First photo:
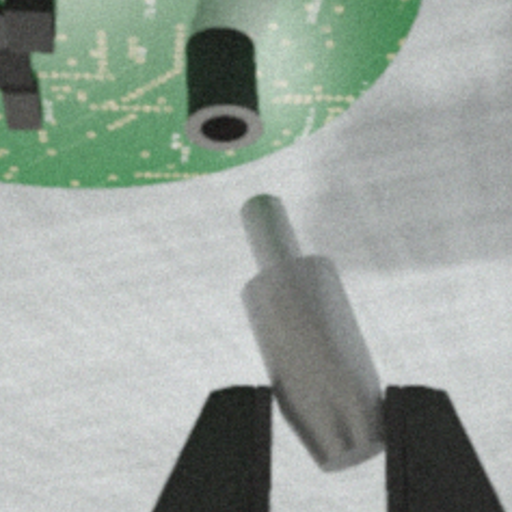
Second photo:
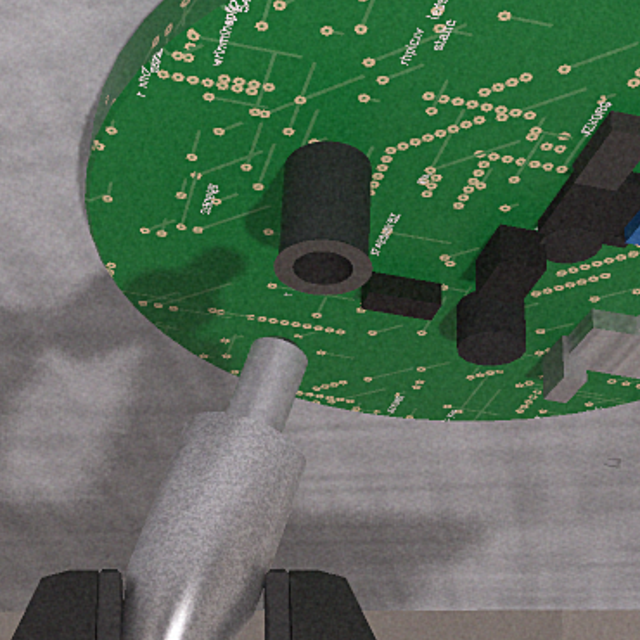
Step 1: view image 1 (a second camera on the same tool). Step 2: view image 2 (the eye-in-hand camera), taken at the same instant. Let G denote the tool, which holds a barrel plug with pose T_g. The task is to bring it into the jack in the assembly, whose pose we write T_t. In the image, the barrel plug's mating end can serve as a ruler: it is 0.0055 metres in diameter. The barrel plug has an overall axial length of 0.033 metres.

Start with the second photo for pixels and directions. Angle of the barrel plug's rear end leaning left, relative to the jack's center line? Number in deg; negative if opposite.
15
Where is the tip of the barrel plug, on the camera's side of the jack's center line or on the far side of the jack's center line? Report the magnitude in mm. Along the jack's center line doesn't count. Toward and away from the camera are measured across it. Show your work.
The second photo: tip at (282, 347), jack at (322, 268)
The first photo: tip at (258, 202), jack at (224, 128)
Let g be the gap along the axis, d the offset away from the second photo's camera, and s the offset to the right in the second photo
s ≈ -3.4 mm
In the second photo it looks 7.5 mm out along the axis: 0.83 g + 0.56 d + 0.01 s = 7.5
In the first photo it looks 8.8 mm out along the axis: 0.82 g - 0.56 d + 0.06 s = 8.8
Solving: g = 10.0 mm, d = -1.4 mm
So: 1.4 mm to the camera's side
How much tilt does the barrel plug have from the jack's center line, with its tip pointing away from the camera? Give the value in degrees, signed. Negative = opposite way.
1
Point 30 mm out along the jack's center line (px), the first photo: (235, 358)
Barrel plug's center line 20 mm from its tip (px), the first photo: (313, 351)
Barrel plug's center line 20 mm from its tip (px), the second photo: (212, 534)
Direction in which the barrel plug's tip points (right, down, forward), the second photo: [0.33, -0.84, 0.42]
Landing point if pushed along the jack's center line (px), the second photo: (288, 258)
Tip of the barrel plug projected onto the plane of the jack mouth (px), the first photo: (253, 132)
